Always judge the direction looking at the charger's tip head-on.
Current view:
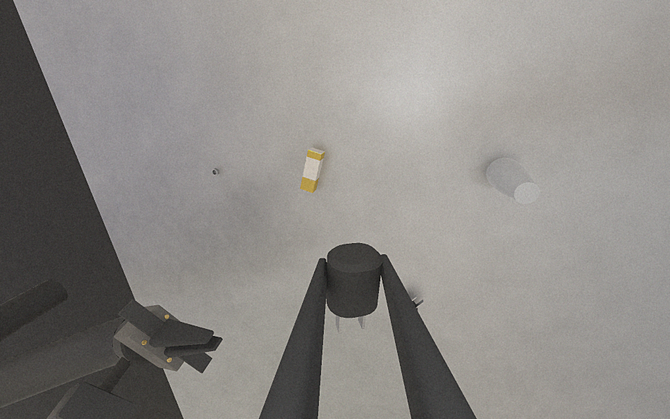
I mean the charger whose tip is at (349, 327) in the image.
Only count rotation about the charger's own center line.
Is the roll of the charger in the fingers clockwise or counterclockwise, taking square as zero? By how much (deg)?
Clockwise, 16 degrees
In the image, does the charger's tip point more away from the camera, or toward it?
Away
